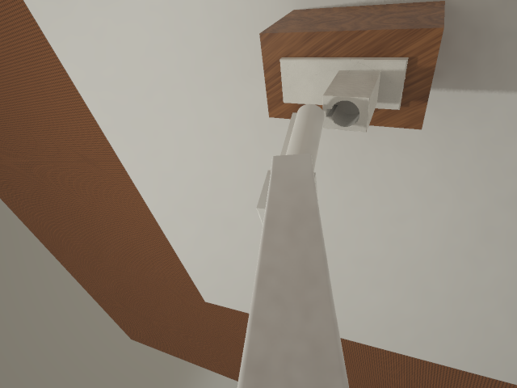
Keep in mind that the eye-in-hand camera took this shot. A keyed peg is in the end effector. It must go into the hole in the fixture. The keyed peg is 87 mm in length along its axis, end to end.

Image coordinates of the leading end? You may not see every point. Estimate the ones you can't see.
x=310, y=115

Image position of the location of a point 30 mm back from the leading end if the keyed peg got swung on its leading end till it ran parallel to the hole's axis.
x=296, y=138

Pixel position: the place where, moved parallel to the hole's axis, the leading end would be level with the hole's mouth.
x=316, y=106

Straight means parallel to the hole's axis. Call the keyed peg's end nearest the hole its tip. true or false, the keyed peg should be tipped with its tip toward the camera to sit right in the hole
false

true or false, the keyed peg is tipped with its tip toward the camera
true

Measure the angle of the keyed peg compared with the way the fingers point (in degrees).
17°

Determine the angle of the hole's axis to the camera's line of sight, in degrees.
28°

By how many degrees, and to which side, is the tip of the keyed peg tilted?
12° to the left

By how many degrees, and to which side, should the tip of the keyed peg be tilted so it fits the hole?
12° to the right

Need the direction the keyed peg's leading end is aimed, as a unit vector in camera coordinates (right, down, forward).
[0.24, -0.78, 0.57]

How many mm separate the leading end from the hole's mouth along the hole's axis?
12.9 mm

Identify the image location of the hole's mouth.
x=344, y=114
